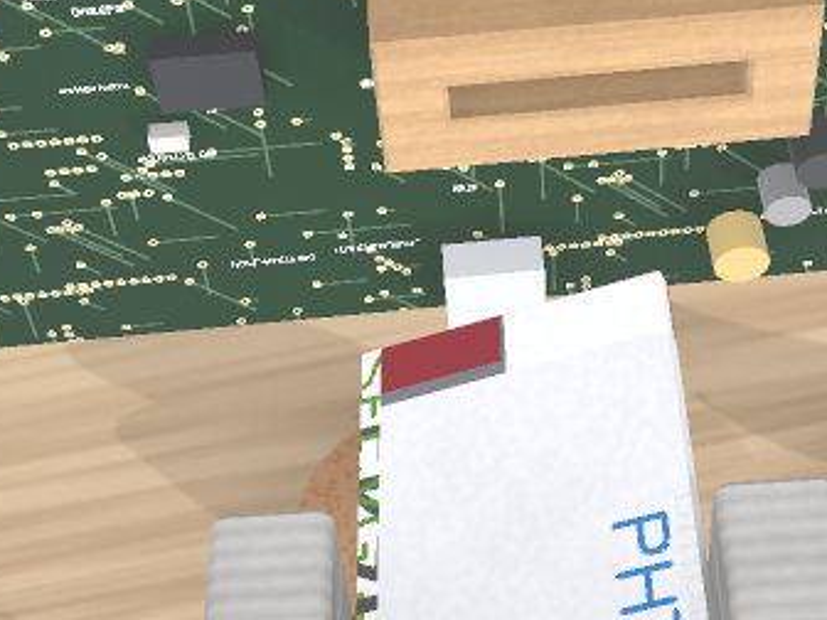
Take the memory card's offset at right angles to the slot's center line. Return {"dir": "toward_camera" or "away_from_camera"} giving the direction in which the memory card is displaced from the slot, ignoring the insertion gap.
{"dir": "toward_camera"}

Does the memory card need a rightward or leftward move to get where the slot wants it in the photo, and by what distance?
Rightward, 9 mm

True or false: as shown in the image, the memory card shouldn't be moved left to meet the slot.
True

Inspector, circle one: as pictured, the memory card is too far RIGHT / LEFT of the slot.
Left

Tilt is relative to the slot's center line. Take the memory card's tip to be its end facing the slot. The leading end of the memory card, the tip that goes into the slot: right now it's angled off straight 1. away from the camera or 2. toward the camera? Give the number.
1

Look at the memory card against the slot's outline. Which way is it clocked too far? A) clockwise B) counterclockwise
B

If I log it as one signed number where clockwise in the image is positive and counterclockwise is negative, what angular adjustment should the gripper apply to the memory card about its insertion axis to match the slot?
19°

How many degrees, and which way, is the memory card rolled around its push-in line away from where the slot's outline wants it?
19° counterclockwise.

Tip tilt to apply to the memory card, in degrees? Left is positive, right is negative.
+2°

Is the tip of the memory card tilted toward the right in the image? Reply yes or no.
yes

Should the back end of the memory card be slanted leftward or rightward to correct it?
It should be slanted rightward.
